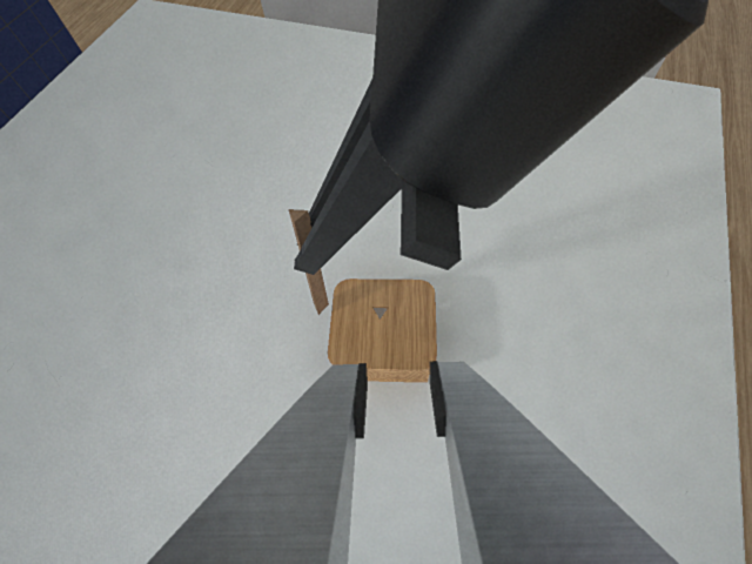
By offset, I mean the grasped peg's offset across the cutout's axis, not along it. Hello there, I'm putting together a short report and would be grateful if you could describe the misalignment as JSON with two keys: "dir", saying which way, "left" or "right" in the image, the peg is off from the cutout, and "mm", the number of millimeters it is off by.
{"dir": "left", "mm": 31}
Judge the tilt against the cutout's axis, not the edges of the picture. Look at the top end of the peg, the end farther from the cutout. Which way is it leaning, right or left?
Right
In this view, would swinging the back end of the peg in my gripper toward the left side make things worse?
No
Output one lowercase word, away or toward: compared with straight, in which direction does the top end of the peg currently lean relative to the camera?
away
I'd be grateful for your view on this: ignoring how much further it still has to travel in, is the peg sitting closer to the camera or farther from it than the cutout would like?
farther
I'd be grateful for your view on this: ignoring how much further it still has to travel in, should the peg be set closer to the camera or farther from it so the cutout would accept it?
closer
